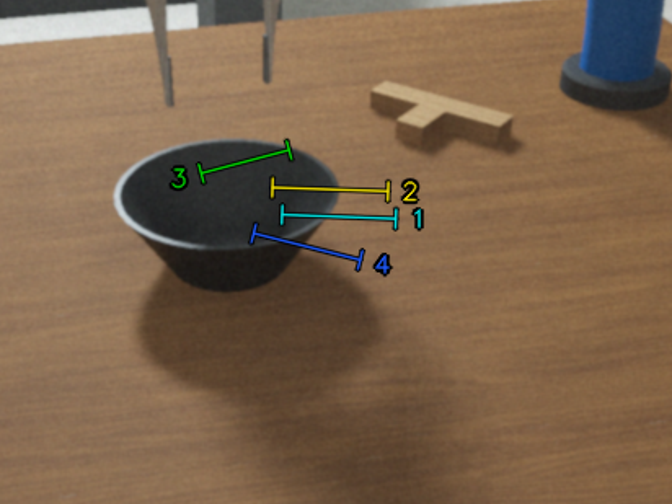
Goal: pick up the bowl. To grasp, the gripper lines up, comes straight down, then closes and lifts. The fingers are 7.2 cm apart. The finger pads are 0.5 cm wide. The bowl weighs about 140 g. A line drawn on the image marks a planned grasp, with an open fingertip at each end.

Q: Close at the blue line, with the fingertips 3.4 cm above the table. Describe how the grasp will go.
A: It swings in the fingers, since they grip too far from its center of mass.
